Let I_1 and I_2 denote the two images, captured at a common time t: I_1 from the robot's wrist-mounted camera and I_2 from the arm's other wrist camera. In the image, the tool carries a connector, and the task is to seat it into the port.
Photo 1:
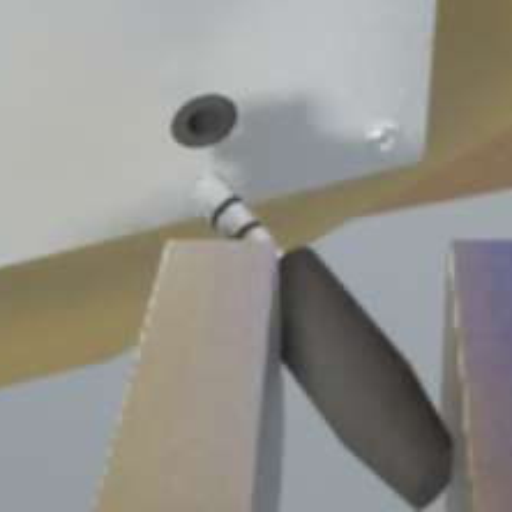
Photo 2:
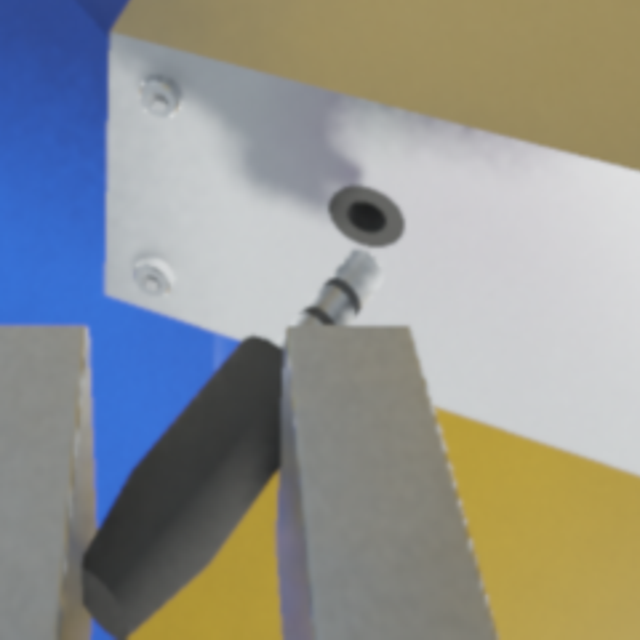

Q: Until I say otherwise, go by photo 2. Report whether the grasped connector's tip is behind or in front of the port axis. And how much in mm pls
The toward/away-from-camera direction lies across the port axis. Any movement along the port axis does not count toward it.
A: in front, 1.7 mm
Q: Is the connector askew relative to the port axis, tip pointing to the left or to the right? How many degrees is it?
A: right, 20 degrees
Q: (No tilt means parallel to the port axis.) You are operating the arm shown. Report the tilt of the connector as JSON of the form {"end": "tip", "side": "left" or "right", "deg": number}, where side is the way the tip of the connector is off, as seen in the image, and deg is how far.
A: {"end": "tip", "side": "right", "deg": 20}
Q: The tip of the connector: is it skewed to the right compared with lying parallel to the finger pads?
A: yes
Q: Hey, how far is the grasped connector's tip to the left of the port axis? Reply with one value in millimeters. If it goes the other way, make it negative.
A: -1.1
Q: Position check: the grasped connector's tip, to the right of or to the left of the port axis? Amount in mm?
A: right, 1.1 mm
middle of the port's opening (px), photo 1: (204, 121)
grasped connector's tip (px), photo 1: (204, 184)
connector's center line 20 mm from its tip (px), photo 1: (323, 335)
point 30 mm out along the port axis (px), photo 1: (272, 400)
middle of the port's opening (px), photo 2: (366, 216)
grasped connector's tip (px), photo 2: (368, 263)
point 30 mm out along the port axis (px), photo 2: (288, 544)
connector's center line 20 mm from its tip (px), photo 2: (230, 438)
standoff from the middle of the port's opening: 6.5 mm
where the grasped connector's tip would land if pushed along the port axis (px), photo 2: (381, 207)
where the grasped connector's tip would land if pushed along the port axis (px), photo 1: (193, 135)
